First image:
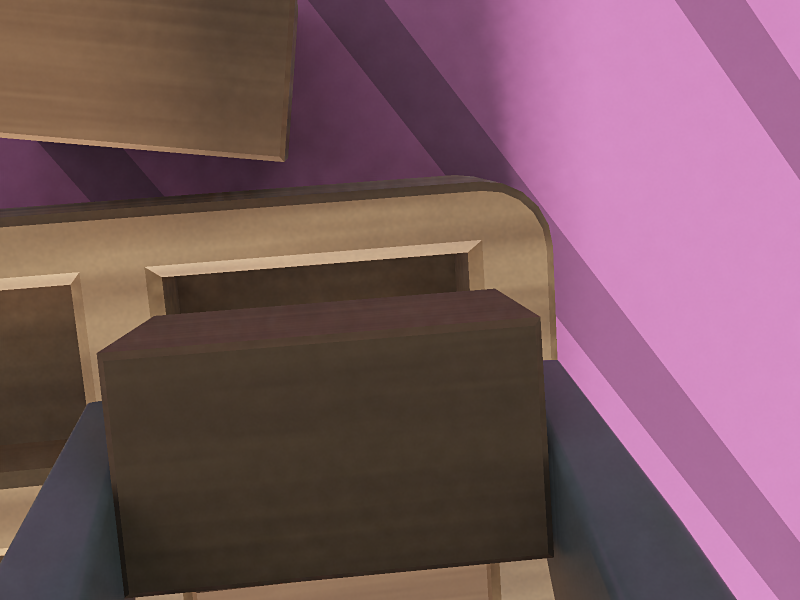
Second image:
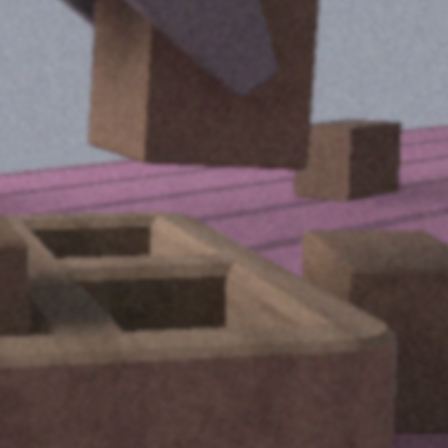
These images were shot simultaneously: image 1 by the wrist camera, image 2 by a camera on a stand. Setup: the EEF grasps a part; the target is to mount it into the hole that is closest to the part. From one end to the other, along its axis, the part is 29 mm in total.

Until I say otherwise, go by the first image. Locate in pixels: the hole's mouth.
(324, 356)
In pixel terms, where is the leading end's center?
(334, 396)
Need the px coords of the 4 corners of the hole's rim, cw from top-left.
(159, 279), (469, 253), (479, 430), (180, 459)
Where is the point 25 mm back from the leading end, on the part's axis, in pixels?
(332, 448)
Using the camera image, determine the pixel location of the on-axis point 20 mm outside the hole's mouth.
(327, 391)
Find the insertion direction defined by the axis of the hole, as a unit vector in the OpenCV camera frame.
[-0.10, -0.17, 0.98]
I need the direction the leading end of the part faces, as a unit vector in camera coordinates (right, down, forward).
[-0.06, -0.11, 0.99]
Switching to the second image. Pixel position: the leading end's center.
(187, 157)
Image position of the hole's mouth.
(185, 293)
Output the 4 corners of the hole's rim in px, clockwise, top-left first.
(76, 269), (227, 264), (316, 320), (132, 328)
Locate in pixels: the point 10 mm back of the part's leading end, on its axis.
(191, 95)
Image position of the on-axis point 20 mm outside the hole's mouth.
(186, 171)
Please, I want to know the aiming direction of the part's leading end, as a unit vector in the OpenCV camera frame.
[-0.05, 0.99, 0.10]
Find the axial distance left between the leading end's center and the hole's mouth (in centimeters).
2.24 cm
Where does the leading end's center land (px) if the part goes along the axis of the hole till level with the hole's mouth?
(186, 294)
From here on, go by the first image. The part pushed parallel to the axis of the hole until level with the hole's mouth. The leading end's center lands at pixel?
(330, 357)
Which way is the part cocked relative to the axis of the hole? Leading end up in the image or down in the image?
Down
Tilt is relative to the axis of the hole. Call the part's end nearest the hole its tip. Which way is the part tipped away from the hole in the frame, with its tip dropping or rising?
dropping
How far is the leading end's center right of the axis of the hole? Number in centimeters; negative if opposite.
0.08
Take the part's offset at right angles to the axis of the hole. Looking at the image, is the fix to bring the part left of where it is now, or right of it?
The fix is to bring it left.
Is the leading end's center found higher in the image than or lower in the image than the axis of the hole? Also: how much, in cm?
0.00 cm
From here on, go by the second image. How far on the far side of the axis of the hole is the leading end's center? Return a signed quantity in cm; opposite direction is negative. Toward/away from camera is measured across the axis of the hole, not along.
-0.08
